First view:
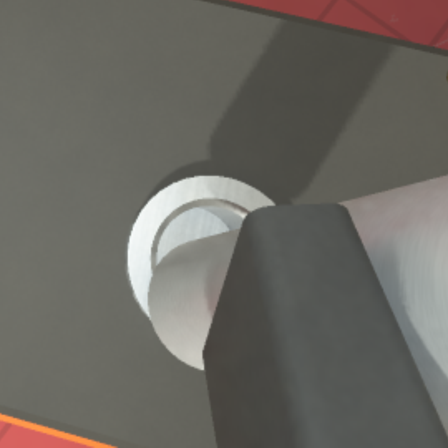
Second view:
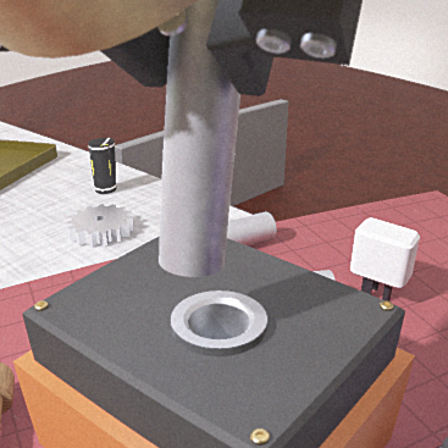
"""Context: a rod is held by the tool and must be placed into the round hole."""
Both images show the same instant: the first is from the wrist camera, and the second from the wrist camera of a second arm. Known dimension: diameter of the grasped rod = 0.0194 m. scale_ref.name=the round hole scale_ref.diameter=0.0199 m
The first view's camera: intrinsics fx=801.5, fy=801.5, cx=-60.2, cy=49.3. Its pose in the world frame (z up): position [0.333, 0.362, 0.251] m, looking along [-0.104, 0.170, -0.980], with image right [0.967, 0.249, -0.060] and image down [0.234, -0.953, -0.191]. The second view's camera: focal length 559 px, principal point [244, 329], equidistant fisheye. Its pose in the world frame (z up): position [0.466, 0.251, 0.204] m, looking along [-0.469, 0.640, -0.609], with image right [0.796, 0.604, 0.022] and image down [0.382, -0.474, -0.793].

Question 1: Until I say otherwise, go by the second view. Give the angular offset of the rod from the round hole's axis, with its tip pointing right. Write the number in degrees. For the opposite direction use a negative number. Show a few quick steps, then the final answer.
Tip at [191, 261]
50 mm back along its center line: [203, 92]
If it were straight, that would be at [187, 94]
The difference has a component of 15.8 px right
At about 3.88 px/mm, that's 15.8 / 3.88 = 4.1 mm
Its tail end leans asin(4.1 / 50) = 5° that way, so its tip points left
=> -5
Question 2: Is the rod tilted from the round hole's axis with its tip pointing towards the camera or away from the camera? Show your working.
If it were straight, the rod would be seen about 59° from end-on
It's seen about 64° from end-on
Its tail end leans 64 - 59 = 5° away from the camera, so its tip points towards the camera
=> towards
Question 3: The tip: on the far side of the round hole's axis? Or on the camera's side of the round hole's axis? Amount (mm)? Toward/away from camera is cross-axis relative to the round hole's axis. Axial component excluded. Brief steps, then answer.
The second view: tip at [191, 261], round hole at [218, 317]
The first view: tip at [211, 303], round hole at [214, 262]
Let g be the gap along the axis, d the offset away from the second view's camera, and s the offset to the right in the second view
s ≈ -8.0 mm
In the second view it looks 16.4 mm out along the axis: 0.81 g + 0.59 d + 0.02 s = 16.4
In the first view it looks 0.7 mm out along the axis: 0.26 g - 0.63 d + 0.73 s = 0.7
Solving: g = 21.5 mm, d = -1.5 mm
=> camera's side, 1.5 mm
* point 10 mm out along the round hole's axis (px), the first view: [230, 266]
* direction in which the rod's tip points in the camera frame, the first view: [0.02, 0.30, 0.95]
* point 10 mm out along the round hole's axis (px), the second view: [218, 291]
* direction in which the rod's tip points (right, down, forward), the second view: [-0.10, 0.84, 0.53]
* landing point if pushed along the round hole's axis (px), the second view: [193, 320]
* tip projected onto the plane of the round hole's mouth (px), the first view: [178, 289]
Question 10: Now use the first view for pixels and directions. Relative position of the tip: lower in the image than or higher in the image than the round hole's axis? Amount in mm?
lower, 4.8 mm
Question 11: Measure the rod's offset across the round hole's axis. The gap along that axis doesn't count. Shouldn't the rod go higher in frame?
Yes
